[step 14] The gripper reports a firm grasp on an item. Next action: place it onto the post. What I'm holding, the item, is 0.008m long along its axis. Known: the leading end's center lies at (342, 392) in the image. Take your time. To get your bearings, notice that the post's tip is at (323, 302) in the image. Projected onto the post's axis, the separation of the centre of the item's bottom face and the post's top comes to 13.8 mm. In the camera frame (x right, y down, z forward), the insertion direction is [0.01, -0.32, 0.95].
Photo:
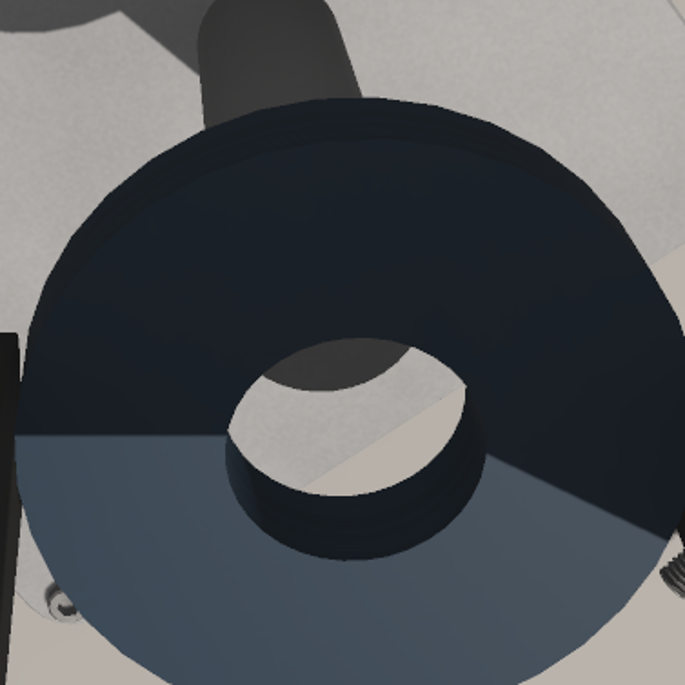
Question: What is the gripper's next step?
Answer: It's lined up and straight, so push it straight on.
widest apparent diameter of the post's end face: 207 px
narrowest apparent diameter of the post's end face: 180 px
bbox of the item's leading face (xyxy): [22, 96, 663, 652]
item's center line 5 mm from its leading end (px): (350, 430)
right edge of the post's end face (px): (425, 282)
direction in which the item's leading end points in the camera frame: [0.01, -0.32, 0.95]
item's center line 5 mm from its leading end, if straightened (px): (350, 430)
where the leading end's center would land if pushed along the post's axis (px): (323, 301)
